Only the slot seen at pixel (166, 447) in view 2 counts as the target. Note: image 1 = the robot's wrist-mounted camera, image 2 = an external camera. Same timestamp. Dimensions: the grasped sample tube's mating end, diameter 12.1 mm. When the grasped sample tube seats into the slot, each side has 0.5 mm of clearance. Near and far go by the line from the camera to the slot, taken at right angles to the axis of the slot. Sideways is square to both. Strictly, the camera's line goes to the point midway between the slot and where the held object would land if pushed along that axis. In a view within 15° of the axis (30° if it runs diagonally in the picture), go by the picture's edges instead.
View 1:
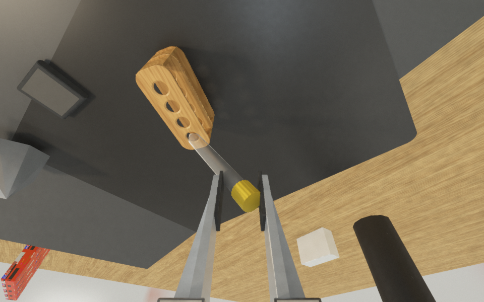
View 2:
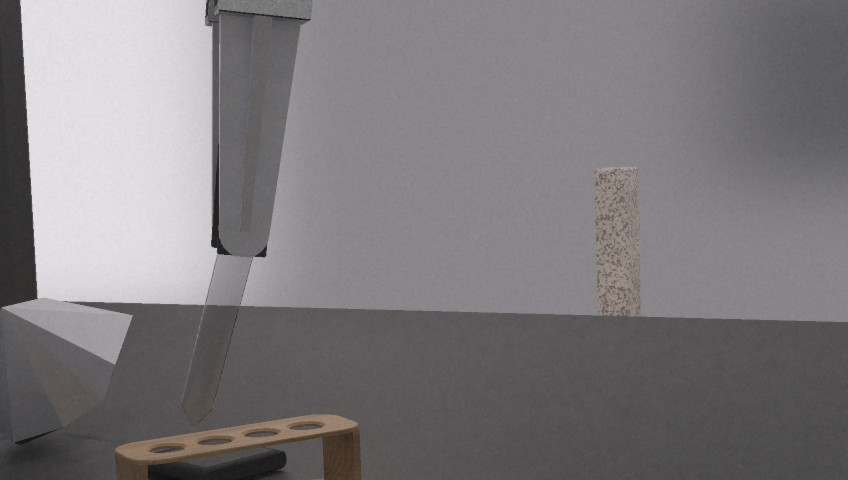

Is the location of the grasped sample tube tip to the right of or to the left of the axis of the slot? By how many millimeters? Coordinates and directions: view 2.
9.9 mm right
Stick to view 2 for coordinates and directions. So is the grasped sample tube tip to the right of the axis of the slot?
yes
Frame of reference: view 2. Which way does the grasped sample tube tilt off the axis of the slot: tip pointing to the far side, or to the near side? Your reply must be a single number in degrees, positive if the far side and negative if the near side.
33
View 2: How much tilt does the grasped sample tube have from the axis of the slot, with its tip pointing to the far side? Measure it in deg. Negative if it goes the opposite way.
33
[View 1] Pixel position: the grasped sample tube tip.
(190, 134)
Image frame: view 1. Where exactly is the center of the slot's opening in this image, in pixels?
(192, 137)
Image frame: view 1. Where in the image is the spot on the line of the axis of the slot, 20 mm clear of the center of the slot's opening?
(188, 149)
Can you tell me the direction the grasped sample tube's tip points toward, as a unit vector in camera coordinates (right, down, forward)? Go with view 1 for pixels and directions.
[-0.53, -0.43, 0.73]
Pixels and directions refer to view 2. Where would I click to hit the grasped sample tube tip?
(192, 424)
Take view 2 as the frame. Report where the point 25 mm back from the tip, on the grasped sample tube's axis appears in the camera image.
(204, 375)
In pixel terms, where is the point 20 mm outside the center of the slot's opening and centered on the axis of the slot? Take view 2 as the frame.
(163, 395)
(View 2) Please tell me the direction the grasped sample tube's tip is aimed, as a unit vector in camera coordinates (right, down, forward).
[-0.28, 0.79, 0.55]
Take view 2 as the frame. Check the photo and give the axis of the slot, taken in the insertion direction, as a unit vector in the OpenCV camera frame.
[0.03, 1.00, 0.09]
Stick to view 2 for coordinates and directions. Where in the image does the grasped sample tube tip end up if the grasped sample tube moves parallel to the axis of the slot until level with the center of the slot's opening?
(193, 446)
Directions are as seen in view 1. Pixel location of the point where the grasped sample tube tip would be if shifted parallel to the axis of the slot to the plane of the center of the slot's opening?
(192, 129)
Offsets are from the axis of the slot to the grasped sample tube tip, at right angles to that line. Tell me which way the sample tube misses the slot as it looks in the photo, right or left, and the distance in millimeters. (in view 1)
Left, 2.4 millimeters
